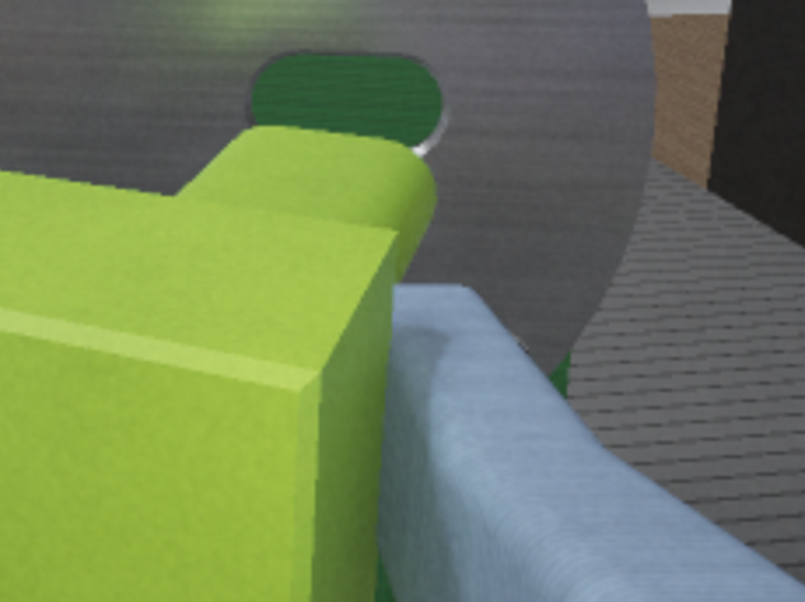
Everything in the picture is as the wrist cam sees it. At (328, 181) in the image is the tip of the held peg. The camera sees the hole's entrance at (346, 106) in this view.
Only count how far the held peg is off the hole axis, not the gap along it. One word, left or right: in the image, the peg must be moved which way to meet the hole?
right
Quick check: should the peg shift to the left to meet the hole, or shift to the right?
It should shift to the right.
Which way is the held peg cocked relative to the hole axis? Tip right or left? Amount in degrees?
Right, 15.8°
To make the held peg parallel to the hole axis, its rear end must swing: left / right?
Right
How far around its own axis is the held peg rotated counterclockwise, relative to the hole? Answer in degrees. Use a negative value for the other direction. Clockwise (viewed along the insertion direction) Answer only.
0.0
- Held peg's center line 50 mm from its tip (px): (188, 368)
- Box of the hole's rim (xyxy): [252, 56, 442, 155]
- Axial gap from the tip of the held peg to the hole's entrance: 32.0 mm
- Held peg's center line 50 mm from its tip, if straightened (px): (347, 380)
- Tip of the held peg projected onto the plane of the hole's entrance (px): (321, 106)
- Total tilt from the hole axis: 15.9°
